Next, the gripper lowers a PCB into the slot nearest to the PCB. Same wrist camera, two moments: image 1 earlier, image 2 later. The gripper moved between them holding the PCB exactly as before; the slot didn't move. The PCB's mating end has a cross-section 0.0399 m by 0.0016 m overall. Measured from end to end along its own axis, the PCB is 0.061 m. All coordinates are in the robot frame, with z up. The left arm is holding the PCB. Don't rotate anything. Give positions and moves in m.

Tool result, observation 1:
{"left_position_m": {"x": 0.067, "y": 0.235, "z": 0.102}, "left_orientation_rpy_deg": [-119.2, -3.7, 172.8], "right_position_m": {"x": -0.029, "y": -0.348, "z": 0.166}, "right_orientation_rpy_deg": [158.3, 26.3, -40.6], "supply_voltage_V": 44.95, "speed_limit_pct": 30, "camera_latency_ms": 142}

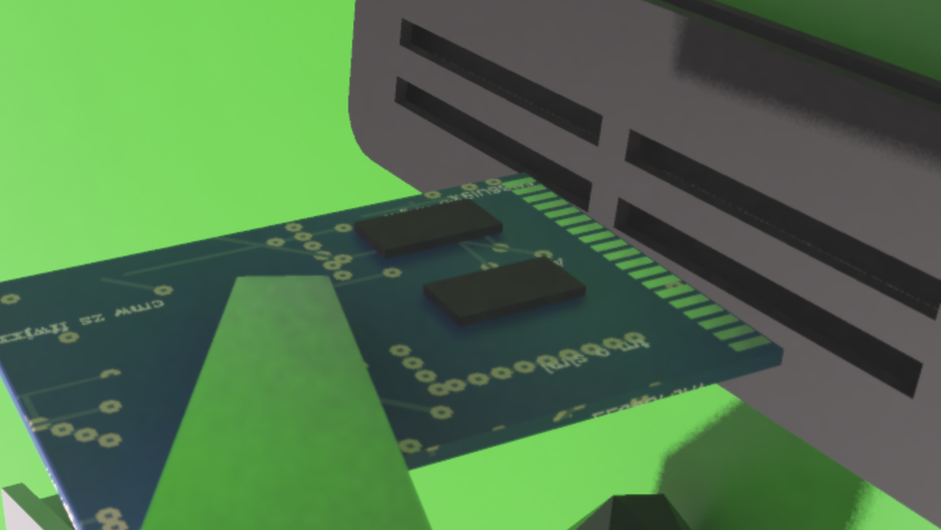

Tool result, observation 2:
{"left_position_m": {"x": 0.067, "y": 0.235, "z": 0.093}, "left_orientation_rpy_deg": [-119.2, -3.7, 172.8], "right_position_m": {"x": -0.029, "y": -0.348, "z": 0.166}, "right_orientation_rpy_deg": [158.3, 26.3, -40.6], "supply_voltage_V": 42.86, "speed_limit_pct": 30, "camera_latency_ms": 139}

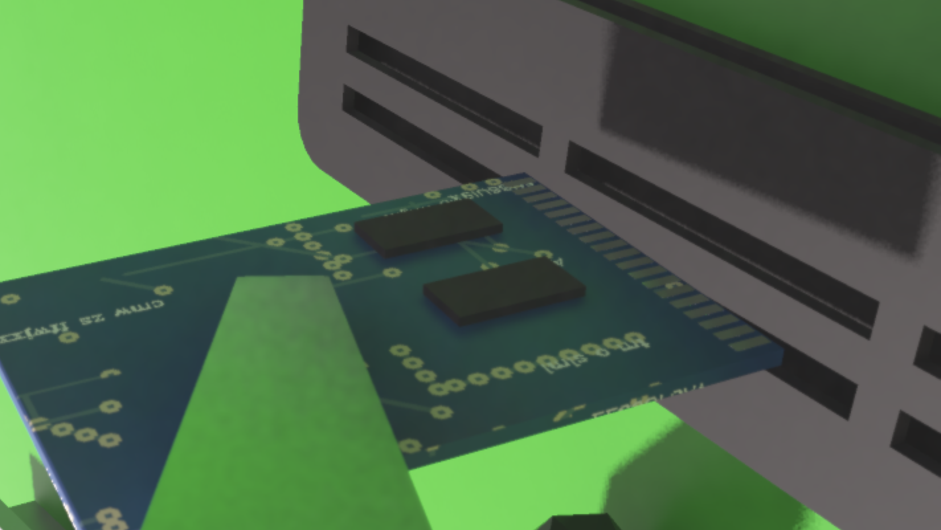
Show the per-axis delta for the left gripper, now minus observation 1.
{"x": 0.000, "y": 0.000, "z": -0.009}
